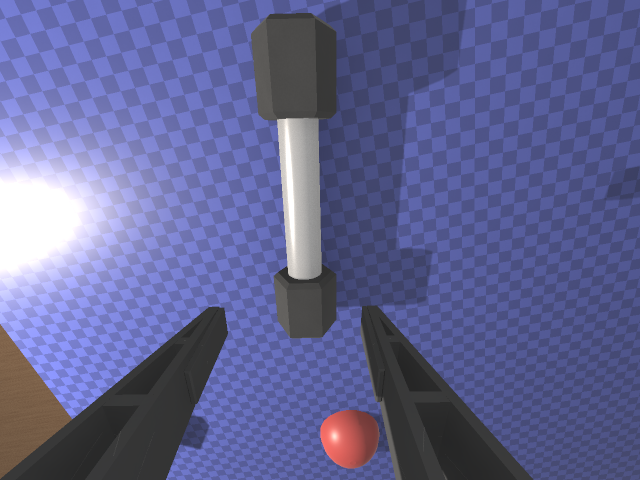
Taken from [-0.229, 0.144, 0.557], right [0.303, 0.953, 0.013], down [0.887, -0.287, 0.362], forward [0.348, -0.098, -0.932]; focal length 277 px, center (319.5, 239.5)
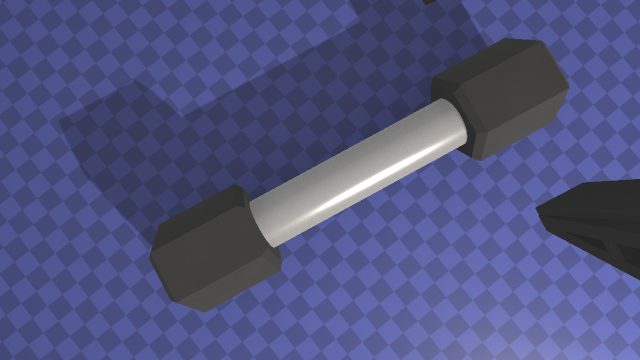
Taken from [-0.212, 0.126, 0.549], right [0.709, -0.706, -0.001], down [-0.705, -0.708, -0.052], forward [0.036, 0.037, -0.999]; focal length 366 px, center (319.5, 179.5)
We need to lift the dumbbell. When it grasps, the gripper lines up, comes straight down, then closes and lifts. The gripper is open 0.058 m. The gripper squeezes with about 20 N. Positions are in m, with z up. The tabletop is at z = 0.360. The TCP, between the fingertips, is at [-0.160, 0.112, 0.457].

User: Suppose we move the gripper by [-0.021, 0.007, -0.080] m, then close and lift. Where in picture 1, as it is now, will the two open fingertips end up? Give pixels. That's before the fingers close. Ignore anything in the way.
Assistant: [259, 217] and [345, 217]

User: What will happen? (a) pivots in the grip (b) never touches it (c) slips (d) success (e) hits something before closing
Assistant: d
